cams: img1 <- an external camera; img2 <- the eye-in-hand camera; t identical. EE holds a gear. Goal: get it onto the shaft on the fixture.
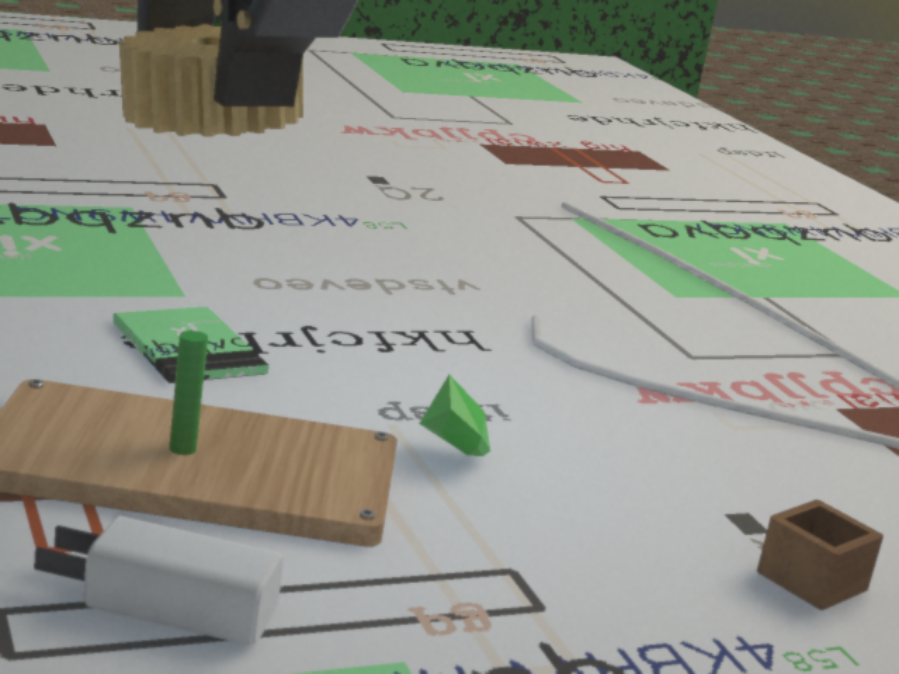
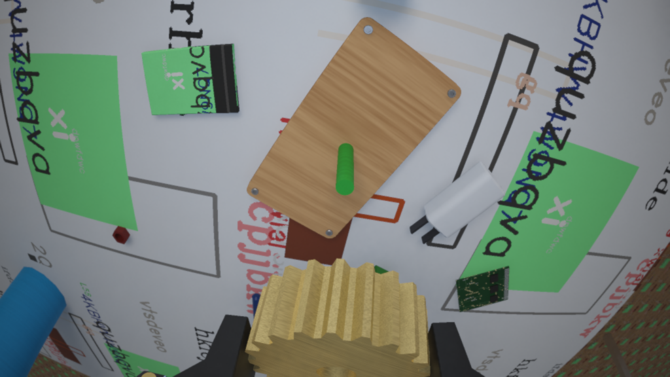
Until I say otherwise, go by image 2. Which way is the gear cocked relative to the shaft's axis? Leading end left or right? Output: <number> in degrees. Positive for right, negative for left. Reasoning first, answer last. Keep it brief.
Leading end at (343, 310)
20 mm back along its center line: (336, 369)
If it were straight, that would be at (341, 366)
The difference has a component of 4.9 px left
At about 3.6 px/mm, that's 4.9 / 3.6 = 1.4 mm
Its back end leans asin(1.4 / 20) = 4° that way, so its leading end points right
=> 4

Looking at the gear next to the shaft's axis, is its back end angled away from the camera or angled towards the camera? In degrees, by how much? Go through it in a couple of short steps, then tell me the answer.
If it were straight, the gear would be seen about 53° from end-on
It's seen about 59° from end-on
Its back end leans 59 - 53 = 6° away from the camera, so its leading end points towards the camera
=> 6° away
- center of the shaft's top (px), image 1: (193, 335)
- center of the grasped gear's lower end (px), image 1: (214, 115)
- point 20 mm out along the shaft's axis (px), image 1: (199, 275)
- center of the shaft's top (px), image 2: (344, 187)
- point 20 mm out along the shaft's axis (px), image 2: (344, 213)
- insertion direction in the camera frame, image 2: [0.03, -0.53, 0.84]
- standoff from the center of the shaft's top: 70.0 mm
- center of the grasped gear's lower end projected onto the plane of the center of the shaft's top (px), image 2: (346, 188)
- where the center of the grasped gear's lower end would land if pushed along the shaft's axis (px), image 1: (192, 336)

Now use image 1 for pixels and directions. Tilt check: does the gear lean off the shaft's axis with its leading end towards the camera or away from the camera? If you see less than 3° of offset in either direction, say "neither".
neither
